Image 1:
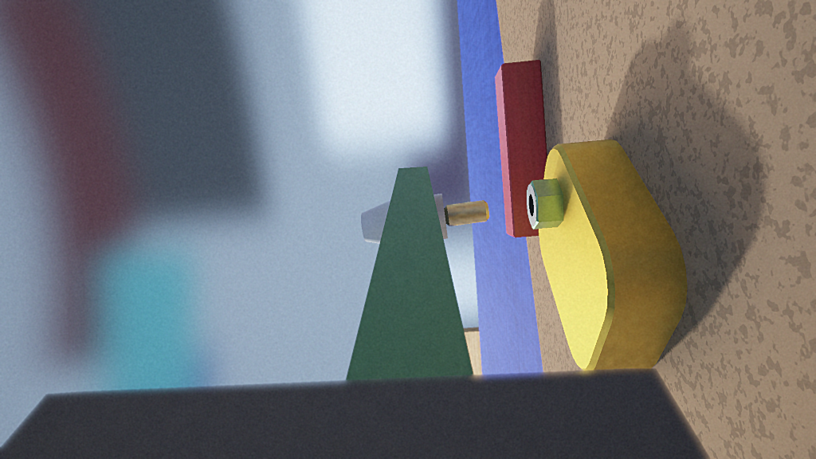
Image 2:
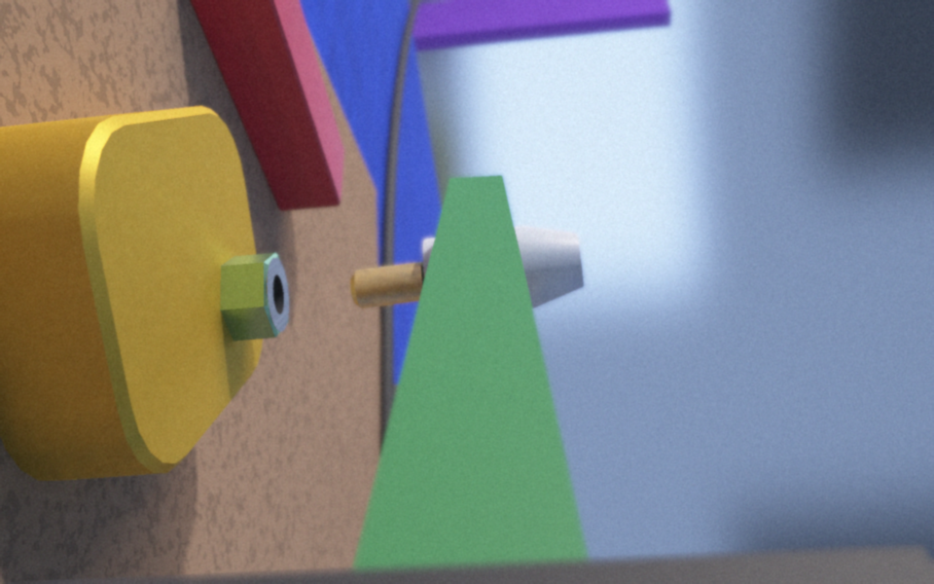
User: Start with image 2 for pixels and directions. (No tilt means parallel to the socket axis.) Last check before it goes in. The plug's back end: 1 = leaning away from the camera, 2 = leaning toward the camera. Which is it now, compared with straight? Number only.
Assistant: 2
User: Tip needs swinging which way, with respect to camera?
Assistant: Toward the camera.
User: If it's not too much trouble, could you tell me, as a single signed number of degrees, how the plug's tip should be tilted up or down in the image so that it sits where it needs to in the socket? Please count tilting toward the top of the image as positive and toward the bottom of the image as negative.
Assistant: +3°
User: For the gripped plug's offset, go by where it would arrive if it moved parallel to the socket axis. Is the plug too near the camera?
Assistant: Yes
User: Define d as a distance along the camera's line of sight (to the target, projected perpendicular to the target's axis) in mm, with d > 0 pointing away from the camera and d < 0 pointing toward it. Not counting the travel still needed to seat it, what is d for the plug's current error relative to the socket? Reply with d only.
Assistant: -0.6
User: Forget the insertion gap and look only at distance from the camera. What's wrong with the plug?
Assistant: Too close to the camera.
